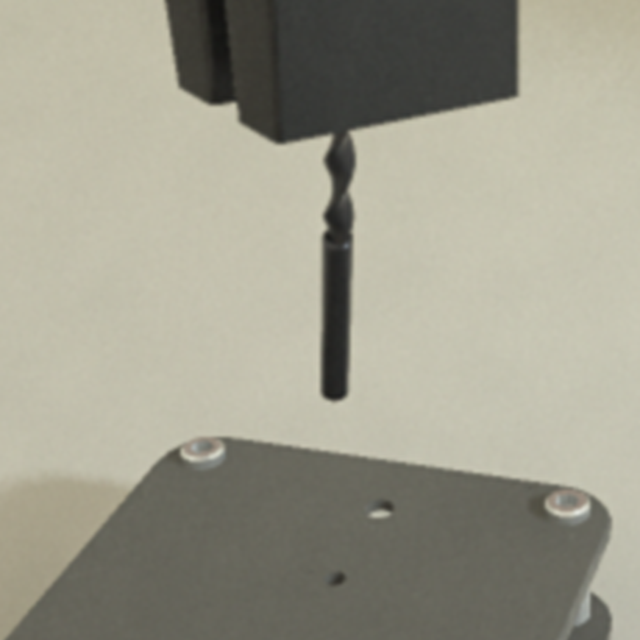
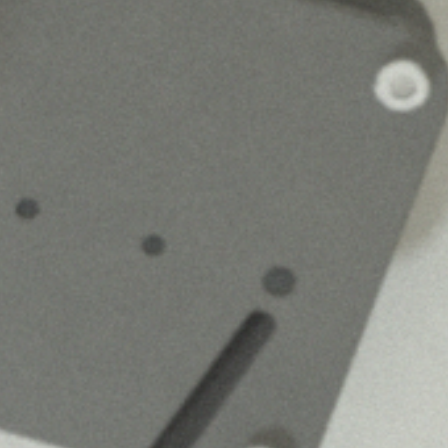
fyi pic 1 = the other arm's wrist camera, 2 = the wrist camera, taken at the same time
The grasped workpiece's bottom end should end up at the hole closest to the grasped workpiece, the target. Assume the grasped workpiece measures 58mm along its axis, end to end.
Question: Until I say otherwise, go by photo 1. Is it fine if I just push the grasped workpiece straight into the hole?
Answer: Not yet. Tilt the grasped workpiece's back end 4° left and 23° away from the camera, pivoting on its leading end. Move the grasped workpiece 4.0 mm right and 1.6 mm away from the camera. Then guide it straight in.
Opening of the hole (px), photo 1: (379, 508)
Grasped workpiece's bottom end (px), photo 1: (334, 391)
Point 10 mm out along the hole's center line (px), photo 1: (374, 435)
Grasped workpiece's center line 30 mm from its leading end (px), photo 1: (338, 209)
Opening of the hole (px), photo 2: (279, 281)
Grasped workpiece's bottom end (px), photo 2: (262, 323)
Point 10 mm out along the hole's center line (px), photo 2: (282, 325)
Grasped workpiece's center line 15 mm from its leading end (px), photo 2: (200, 409)
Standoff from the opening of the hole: 17.1 mm
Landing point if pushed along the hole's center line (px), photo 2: (259, 248)
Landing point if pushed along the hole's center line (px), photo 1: (344, 519)
